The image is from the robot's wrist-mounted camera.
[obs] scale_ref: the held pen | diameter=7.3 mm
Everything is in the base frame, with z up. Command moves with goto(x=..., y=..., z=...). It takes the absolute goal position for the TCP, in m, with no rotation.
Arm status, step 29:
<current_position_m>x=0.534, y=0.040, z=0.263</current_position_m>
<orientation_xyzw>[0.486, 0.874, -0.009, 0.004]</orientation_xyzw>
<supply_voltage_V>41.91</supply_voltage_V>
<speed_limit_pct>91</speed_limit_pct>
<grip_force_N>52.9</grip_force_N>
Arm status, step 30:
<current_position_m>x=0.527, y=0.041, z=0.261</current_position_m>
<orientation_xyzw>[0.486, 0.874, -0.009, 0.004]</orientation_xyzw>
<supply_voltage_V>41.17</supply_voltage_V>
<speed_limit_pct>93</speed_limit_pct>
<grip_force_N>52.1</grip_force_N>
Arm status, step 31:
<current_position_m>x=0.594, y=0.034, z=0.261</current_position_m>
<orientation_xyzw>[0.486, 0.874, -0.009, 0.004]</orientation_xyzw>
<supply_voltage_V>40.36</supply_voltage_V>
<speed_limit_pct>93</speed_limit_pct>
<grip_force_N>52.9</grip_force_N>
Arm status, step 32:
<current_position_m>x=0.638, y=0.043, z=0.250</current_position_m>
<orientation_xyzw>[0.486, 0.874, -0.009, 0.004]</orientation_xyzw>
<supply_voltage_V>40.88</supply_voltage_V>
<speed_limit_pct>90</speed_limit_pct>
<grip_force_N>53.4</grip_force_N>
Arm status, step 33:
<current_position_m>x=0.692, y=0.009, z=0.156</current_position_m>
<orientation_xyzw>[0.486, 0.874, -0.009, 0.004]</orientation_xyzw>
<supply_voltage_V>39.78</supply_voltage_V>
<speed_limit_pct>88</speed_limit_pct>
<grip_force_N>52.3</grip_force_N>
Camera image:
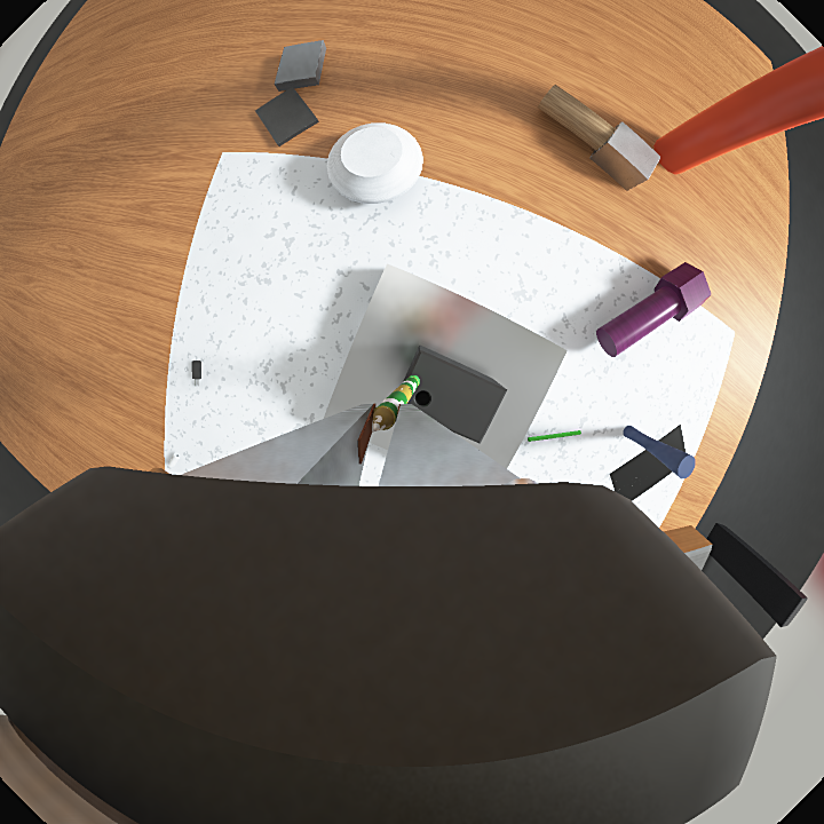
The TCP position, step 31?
x=0.594, y=0.034, z=0.261
